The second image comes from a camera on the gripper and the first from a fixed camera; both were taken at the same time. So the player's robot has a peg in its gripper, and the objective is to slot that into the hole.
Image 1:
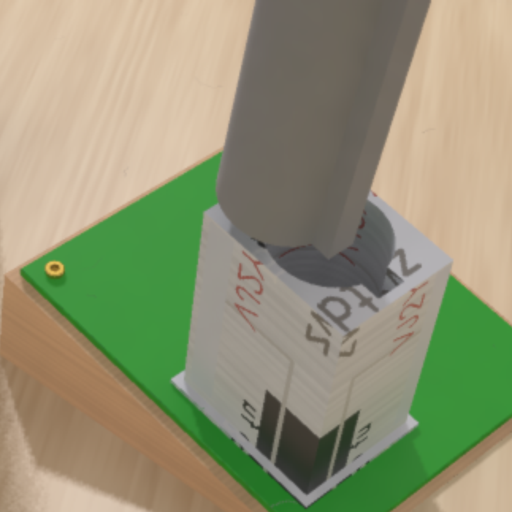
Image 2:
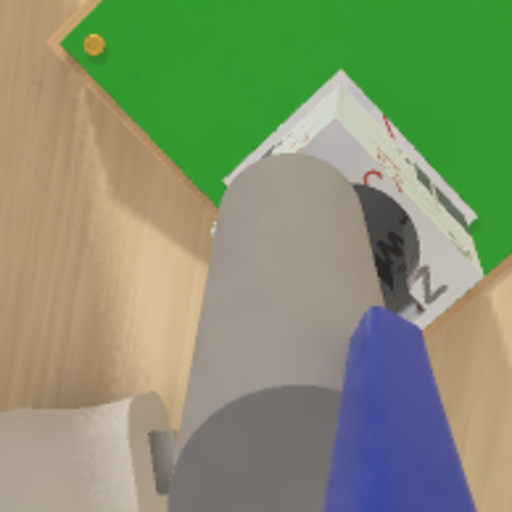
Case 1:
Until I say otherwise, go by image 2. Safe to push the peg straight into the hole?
No. Swing the peg's back end 3.2° to the left, pivoting on its tip. Shift the peg 10.0 mm to the right and 6.1 mm toward the bottom of the picture. Then guide it straight in.
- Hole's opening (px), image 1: [329, 236]
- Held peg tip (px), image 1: [281, 195]
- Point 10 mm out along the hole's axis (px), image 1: [336, 201]
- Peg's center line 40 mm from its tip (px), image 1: [319, 48]
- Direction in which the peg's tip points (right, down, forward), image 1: [-0.21, 0.55, 0.81]
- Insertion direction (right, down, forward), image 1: [-0.16, 0.58, 0.80]
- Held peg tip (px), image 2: [290, 225]
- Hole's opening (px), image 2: [346, 255]
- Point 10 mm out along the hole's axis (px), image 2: [345, 268]
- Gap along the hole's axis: 3.8 mm
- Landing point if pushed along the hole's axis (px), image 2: [291, 220]
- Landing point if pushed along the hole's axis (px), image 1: [279, 208]
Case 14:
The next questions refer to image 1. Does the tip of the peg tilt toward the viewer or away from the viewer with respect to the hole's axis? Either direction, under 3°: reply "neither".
neither
